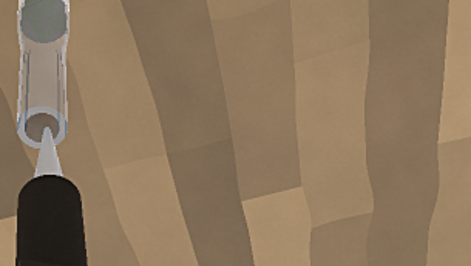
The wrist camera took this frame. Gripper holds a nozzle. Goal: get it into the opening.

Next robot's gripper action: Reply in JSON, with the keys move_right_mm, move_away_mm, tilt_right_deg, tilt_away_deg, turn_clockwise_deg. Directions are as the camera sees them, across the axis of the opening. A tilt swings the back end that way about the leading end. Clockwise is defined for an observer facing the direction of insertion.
{"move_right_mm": -1.5, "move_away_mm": -0.5, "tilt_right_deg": -1, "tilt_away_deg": 9, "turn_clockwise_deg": 0}
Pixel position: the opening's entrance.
(41, 128)
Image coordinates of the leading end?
(47, 130)
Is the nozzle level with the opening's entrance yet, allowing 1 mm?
Yes
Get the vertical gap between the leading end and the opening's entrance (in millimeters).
0 mm
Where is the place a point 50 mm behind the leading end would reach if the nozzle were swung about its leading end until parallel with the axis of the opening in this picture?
(46, 249)
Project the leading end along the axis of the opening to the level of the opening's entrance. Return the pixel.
(47, 129)
